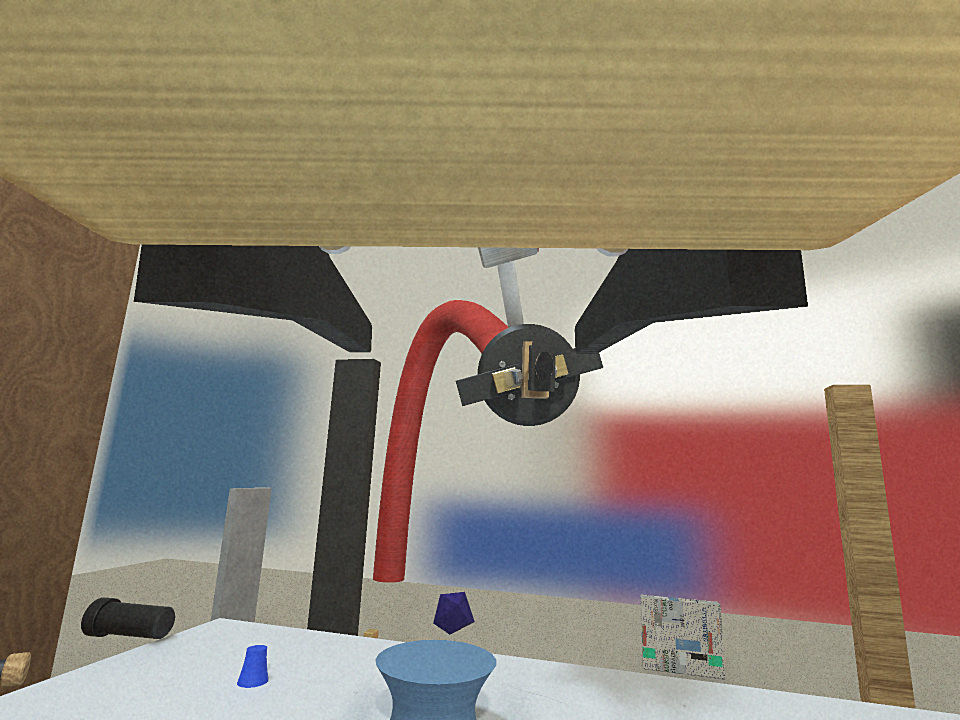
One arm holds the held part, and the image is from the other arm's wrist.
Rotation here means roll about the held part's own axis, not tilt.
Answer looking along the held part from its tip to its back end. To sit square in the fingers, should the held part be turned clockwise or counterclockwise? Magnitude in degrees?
counterclockwise, 17.1 deg
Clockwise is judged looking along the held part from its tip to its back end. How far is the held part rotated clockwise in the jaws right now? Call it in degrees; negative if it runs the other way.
+17.1
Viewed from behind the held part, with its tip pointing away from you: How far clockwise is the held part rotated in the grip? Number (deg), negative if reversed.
-17.1
